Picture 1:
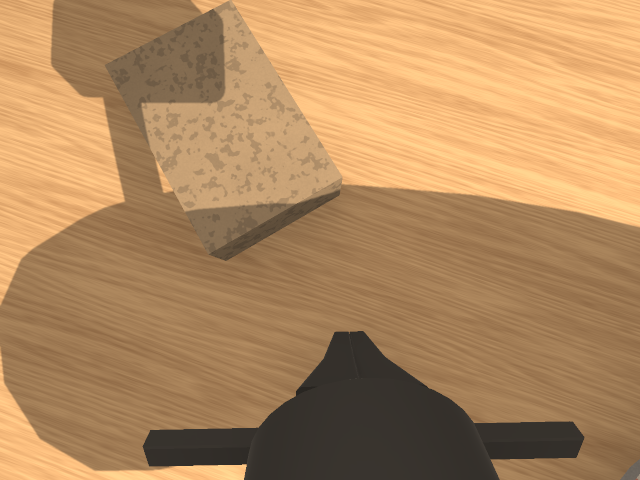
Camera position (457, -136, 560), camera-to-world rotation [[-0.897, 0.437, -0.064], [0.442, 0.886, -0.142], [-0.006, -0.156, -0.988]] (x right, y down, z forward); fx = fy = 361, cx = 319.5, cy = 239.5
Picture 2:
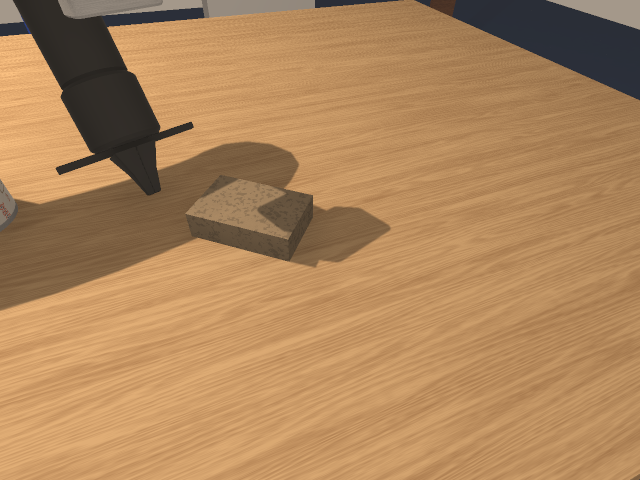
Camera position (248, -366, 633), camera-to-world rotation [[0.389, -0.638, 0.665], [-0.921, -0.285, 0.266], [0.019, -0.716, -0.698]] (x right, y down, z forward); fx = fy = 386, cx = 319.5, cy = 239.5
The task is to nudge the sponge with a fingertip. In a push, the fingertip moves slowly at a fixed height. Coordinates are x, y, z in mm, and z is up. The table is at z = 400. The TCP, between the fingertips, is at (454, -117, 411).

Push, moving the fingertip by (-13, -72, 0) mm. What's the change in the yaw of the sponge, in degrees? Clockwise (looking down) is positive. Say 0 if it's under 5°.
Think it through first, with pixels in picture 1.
The push goes from (349, 338) to (299, 170).
In picture 1, it goes mostly up.
The center of mass is at (228, 133).
The push's line passes right of the center of mass.
Pushing up, right of the center of mass, turns it counterclockwise.
Answer: -10

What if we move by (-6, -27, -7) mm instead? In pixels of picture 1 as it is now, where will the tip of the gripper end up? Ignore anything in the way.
(332, 271)

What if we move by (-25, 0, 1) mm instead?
(403, 311)
